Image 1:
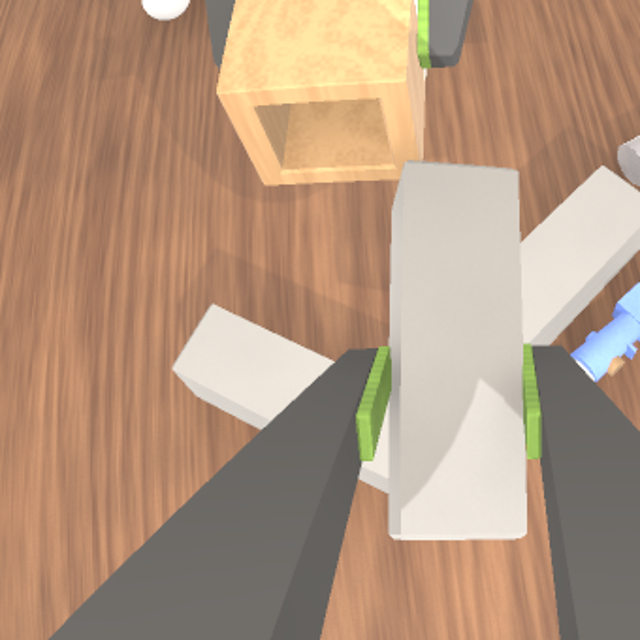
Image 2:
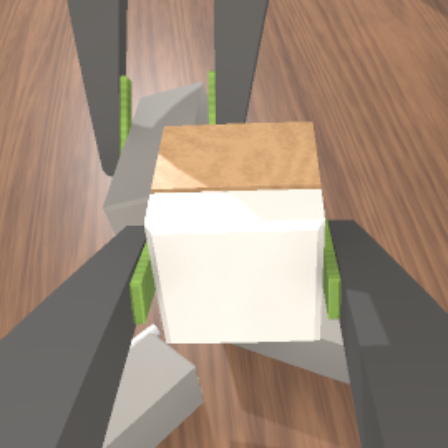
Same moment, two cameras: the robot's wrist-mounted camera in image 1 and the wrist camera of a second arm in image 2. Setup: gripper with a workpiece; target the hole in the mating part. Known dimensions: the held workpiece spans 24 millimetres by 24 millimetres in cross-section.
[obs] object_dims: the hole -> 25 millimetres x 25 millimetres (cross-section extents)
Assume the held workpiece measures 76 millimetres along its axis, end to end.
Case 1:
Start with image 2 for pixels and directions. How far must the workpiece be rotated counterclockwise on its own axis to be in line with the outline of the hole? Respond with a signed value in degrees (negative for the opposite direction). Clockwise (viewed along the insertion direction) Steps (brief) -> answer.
Across its tip, its midline runs from (121, 242) to (193, 226)
Matched to the hole, that would run from (118, 235) to (194, 233)
So it's rolled about 13° clockwise
So: 13
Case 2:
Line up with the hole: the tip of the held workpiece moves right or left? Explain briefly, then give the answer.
Tip at (156, 234), hole at (241, 183)
Gap along the axis ≈ 1.8 mm
Pushed straight in, it lands at (155, 238)
Its miss has a component of 79.2 px left
Scale that way ≈ 3.69 px/mm
Offset = 79.2 / 3.69 = 21.5 mm
So: right
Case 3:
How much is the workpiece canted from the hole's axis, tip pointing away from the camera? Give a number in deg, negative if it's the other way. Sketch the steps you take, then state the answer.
Tip at (156, 234)
50 mm back along its center line: (174, 149)
If it were straight, that would be at (173, 139)
The difference has a component of 9.7 px away from the camera
At about 2.45 px/mm, that's 9.7 / 2.45 = 4.0 mm
Its rear end leans asin(4.0 / 50) = 5° that way, so its tip points toward the camera
So: -5
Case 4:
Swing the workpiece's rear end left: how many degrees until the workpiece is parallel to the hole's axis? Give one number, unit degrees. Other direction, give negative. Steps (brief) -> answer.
Tip at (156, 234)
50 mm back along its center line: (174, 149)
If it were straight, that would be at (173, 139)
The difference has a component of 1.7 px right
At about 2.92 px/mm, that's 1.7 / 2.92 = 0.6 mm
Its rear end leans asin(0.6 / 50) = 1° that way, so its tip points left
So: 1
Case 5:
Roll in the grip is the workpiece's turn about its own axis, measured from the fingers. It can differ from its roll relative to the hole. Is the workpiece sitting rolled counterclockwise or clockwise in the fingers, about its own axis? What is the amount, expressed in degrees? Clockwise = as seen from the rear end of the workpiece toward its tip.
clockwise, 13°
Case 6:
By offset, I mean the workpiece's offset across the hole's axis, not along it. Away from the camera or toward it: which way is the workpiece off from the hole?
away
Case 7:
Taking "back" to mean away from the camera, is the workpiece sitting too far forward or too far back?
too far back
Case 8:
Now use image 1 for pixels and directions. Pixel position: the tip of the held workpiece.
(451, 185)
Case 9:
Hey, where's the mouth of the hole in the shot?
(326, 138)
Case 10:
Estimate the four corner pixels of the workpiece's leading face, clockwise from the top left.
(409, 160), (511, 168), (489, 208), (397, 202)
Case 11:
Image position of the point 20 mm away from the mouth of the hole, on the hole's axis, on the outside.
(318, 224)
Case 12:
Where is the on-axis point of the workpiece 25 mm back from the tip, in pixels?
(451, 292)
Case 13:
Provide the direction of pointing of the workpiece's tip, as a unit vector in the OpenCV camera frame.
[-0.02, -0.98, 0.21]
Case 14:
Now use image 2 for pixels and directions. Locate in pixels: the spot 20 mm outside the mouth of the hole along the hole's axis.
(242, 142)
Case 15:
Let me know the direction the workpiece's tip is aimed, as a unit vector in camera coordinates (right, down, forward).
[0.02, 0.61, -0.79]
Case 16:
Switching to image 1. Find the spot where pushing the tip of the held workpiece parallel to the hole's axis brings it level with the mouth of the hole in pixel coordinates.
(451, 178)
